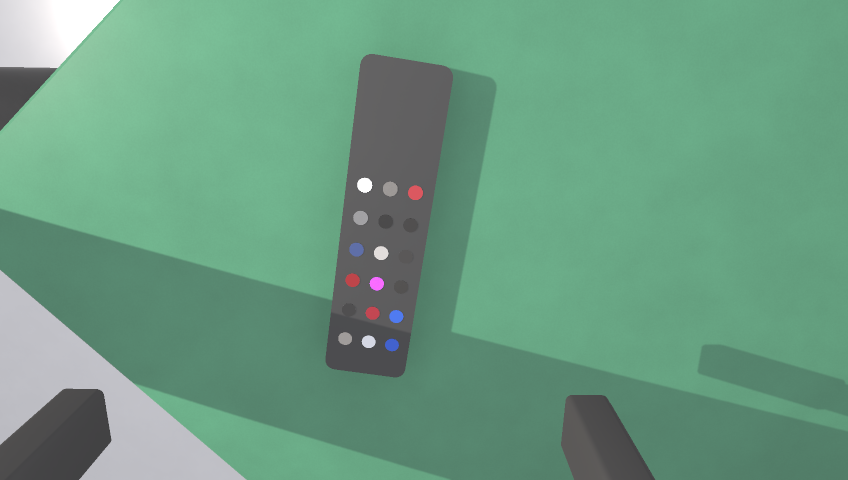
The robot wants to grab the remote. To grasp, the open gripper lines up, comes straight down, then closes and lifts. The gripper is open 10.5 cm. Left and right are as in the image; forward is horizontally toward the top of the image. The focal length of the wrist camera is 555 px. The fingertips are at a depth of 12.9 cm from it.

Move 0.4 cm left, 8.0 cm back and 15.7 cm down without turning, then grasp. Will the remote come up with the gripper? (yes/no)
no
